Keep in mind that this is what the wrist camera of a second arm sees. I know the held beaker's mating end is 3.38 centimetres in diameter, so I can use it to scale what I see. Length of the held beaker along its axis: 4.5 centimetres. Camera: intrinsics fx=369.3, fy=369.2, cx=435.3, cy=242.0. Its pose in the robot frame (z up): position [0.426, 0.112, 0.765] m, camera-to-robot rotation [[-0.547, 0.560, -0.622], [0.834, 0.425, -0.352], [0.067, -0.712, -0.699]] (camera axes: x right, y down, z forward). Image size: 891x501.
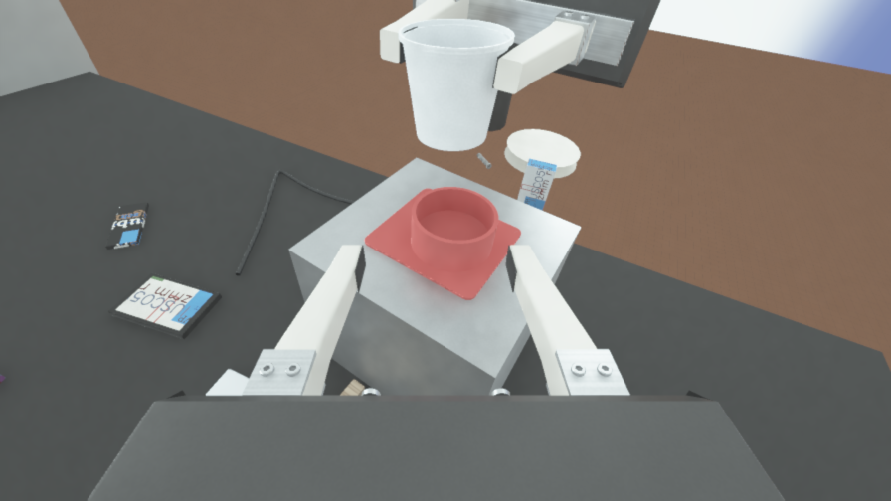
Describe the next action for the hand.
Swing the held beaker's back end 3 deg to the right, pivoting on its lower end. Shift the held beaker 7.1 mm to the right and 5.4 mm away from the viewer. Then push it straight in.
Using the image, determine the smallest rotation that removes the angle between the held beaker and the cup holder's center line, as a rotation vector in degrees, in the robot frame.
[-4, 0, 0]
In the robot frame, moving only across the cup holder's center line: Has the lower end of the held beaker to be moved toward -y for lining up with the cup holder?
no
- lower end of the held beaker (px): [451, 134]
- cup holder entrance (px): [455, 212]
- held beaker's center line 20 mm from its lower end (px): [453, 92]
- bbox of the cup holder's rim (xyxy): [415, 189, 494, 240]
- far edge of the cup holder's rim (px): [457, 189]
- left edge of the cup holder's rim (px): [416, 208]
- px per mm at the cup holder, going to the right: 1.7
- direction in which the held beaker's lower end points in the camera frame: [-0.01, 0.74, 0.68]
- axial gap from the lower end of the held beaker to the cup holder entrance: 53.6 mm
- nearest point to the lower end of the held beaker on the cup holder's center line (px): [466, 130]
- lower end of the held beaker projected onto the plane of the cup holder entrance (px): [442, 217]
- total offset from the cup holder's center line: 8.9 mm
